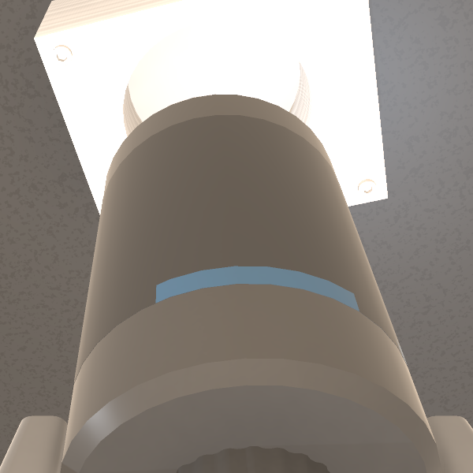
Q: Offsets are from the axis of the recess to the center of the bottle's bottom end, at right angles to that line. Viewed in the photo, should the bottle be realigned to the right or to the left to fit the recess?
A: Right
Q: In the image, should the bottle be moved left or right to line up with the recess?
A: Right
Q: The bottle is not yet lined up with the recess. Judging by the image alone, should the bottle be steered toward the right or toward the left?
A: Toward the right
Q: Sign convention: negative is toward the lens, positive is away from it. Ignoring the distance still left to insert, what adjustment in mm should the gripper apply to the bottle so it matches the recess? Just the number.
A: 1.8
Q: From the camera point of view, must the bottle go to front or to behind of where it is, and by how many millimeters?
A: To behind, 1.8 mm
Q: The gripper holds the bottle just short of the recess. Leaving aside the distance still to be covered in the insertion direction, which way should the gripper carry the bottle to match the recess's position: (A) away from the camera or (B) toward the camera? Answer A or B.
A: A
